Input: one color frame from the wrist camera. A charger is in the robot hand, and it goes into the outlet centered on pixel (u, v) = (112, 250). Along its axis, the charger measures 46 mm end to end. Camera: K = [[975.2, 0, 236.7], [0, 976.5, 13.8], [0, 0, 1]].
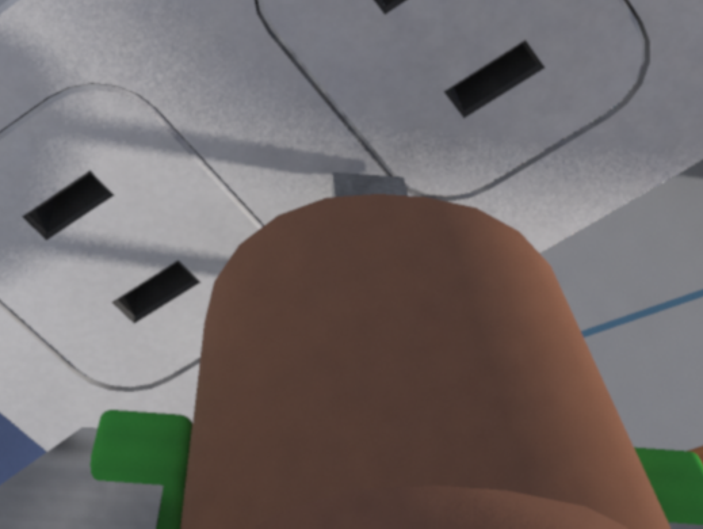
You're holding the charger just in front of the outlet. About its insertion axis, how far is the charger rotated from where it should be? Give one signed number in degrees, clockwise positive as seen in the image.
+40°
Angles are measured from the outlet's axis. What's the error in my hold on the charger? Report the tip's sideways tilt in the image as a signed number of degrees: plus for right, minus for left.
4°
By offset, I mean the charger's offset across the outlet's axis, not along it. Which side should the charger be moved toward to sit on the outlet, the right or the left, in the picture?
left
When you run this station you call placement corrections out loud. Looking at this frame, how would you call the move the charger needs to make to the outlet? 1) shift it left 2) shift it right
1
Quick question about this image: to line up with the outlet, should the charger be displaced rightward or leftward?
It should be displaced leftward.
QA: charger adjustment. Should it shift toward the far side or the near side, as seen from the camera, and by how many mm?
Far side, 1 mm
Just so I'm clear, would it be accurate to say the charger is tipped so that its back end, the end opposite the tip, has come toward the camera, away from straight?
Yes
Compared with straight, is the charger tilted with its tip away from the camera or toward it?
It's tilted with its tip away from the camera.
